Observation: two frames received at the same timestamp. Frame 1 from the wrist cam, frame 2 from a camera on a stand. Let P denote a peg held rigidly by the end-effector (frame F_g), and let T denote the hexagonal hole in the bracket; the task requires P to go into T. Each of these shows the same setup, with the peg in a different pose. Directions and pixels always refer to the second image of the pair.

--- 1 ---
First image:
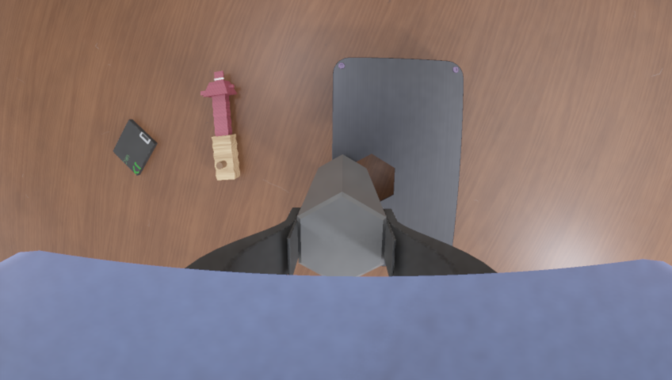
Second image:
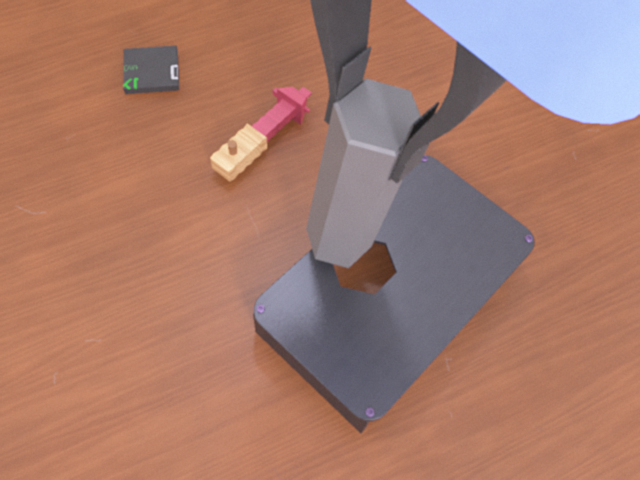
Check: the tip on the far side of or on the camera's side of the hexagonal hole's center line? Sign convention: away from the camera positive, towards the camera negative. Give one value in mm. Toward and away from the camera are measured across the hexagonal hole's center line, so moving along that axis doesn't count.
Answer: 9.4
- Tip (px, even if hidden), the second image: [338, 238]
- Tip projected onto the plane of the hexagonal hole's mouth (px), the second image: [337, 242]

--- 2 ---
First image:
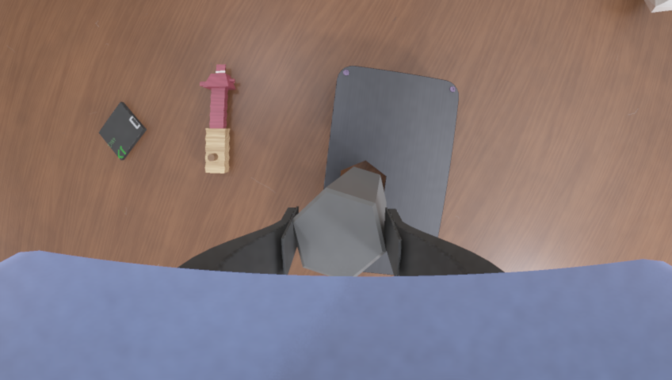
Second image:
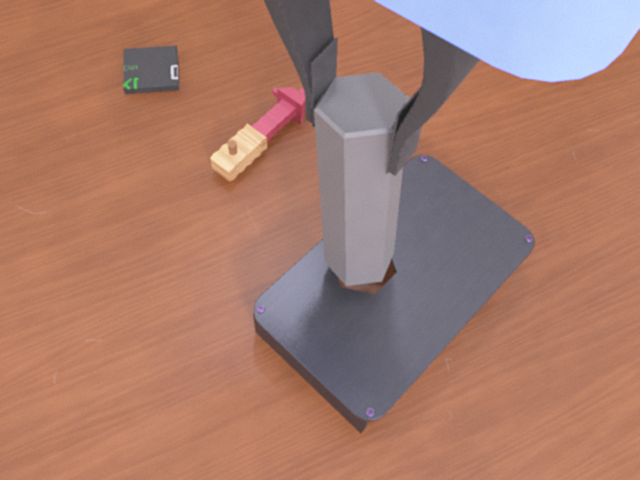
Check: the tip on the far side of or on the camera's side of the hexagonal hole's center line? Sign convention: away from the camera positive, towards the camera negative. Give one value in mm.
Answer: -2.0
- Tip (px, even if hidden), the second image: [359, 258]
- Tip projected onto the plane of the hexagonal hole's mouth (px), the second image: [357, 266]

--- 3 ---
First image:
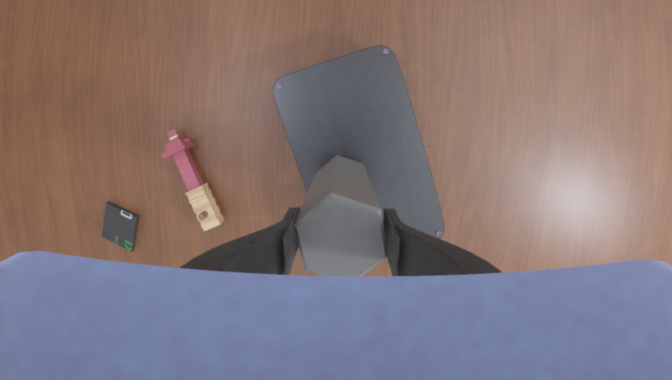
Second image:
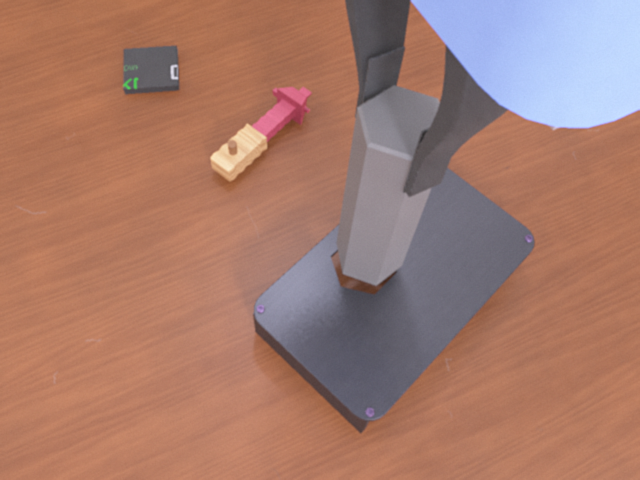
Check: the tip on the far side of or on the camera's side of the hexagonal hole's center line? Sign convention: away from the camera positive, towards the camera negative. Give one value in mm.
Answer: 2.1
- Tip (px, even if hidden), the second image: [368, 255]
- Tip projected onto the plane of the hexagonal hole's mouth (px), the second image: [367, 261]

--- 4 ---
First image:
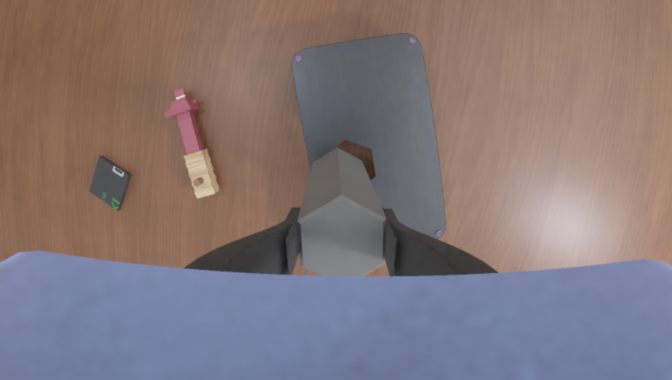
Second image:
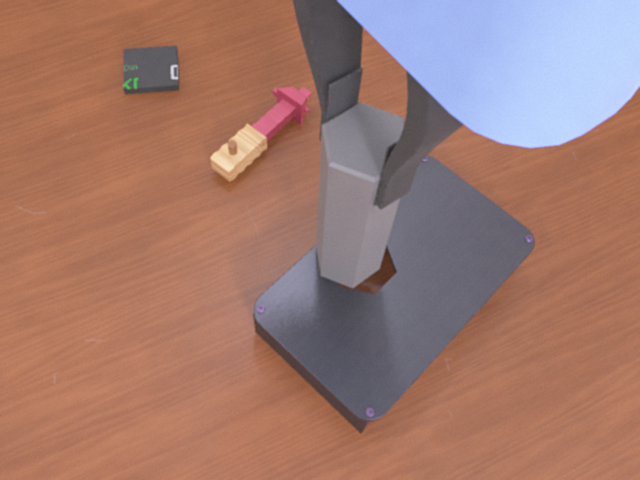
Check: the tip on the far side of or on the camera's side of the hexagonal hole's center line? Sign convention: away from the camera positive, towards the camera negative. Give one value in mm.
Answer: 1.2
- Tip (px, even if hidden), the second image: [347, 257]
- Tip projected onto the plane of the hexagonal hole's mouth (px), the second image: [347, 258]

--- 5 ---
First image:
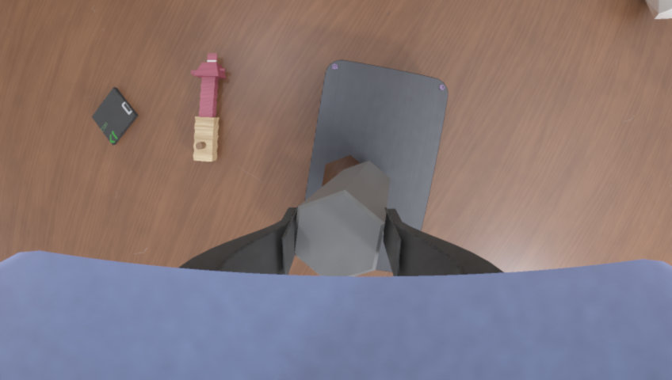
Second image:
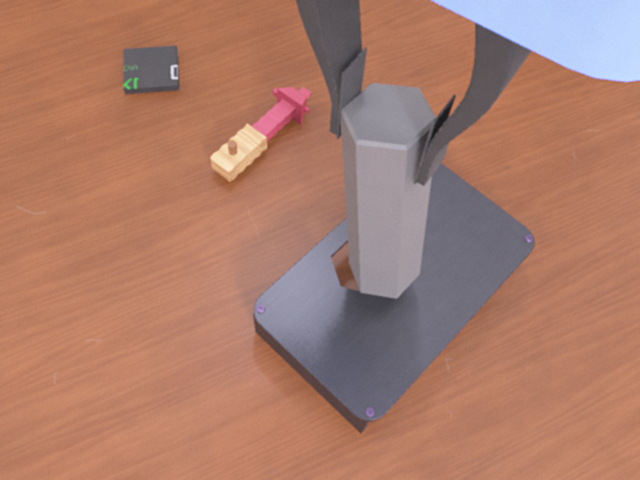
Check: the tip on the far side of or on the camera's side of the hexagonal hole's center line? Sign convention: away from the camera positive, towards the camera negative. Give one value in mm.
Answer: -5.5
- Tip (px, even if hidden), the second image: [383, 270]
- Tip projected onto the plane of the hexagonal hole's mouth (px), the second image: [380, 279]
